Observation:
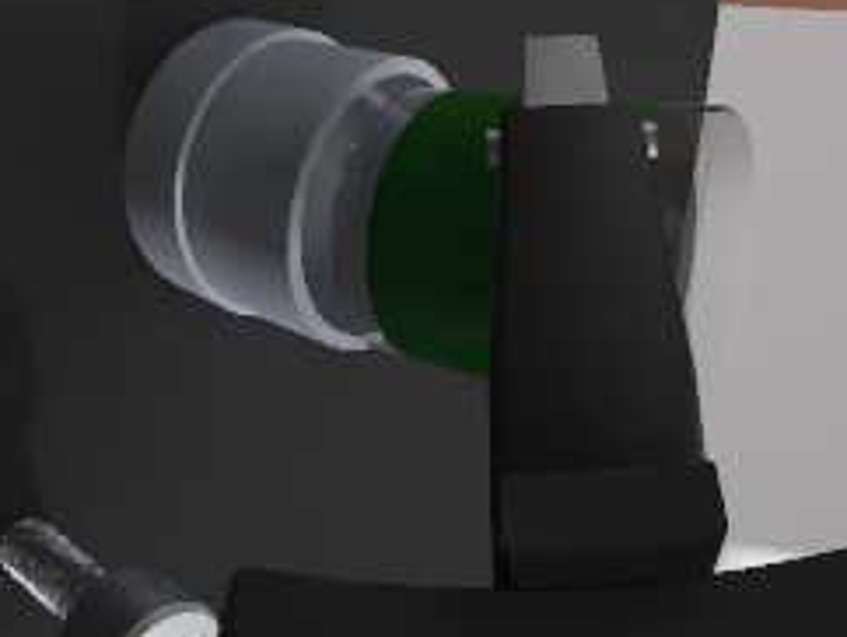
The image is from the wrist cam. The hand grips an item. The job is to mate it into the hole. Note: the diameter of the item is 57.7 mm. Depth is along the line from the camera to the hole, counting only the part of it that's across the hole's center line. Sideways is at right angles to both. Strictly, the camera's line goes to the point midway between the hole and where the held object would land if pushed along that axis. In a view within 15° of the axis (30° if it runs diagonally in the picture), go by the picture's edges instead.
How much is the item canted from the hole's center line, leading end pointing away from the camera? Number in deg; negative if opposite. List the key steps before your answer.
If it were straight, the item would be seen about 61° from end-on
It's seen about 57° from end-on
Its rear end leans 61 - 57 = 4° closer to the camera, so its leading end points farther from the camera
Answer: 4

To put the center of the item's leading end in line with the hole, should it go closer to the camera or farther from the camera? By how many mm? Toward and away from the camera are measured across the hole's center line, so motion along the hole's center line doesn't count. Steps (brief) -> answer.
Leading end at (410,219), hole at (389,207)
Gap along the axis ≈ 4.9 mm
Pushed straight in, it lands at (391,214)
Its miss has a component of 3.2 px farther from the camera
Scale that way ≈ 2.44 px/mm
Offset = 3.2 / 2.44 = 1.3 mm
Answer: closer, 1.3 mm

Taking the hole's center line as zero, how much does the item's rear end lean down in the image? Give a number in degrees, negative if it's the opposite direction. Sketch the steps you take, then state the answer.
Leading end at (410,219)
50 mm back along its center line: (641,254)
If it were straight, that would be at (642,271)
The difference has a component of 15.9 px up in the image
At about 5.23 px/mm, that's 15.9 / 5.23 = 3.0 mm
Its rear end leans asin(3.0 / 50) = 3° that way, so its leading end points down in the image
Answer: -3
